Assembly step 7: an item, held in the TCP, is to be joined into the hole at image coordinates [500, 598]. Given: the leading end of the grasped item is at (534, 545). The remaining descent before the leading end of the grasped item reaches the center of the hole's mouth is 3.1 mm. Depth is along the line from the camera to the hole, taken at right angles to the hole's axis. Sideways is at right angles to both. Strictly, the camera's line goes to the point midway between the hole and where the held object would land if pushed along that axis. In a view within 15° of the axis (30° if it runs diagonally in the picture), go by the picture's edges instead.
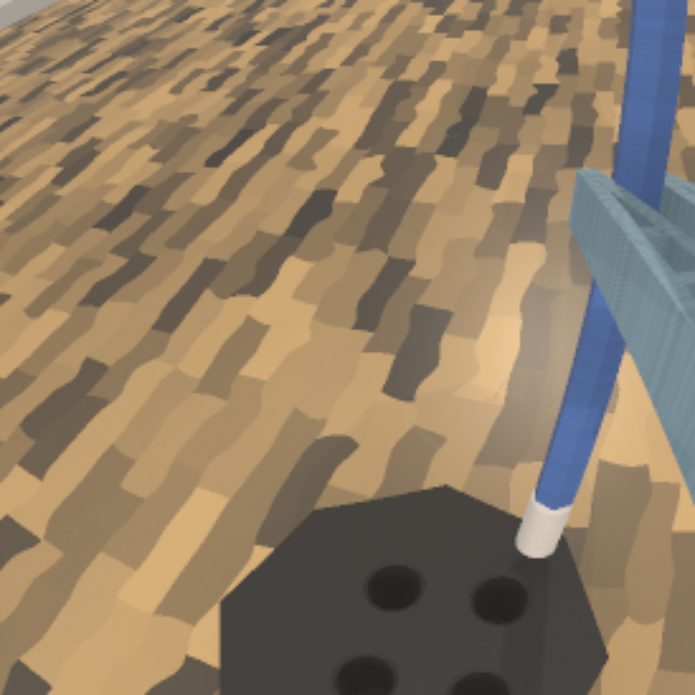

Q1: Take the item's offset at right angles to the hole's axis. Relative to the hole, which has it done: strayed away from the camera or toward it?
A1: away
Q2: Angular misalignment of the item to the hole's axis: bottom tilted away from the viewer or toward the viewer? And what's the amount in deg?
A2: toward, 13°
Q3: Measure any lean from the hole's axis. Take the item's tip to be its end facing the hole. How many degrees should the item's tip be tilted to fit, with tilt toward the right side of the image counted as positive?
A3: 6°
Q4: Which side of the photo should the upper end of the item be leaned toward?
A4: The left.
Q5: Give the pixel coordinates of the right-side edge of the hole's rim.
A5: (527, 601)
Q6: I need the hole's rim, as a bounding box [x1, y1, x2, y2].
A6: [473, 574, 528, 622]
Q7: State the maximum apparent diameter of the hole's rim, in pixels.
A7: 55 px
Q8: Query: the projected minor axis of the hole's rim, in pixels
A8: 47 px
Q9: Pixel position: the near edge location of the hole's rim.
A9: (494, 621)
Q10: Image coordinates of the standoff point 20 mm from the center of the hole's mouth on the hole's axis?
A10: (510, 549)
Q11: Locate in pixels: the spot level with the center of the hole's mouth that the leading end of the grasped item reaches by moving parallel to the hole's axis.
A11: (532, 553)
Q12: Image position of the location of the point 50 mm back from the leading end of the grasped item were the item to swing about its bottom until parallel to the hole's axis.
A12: (571, 360)
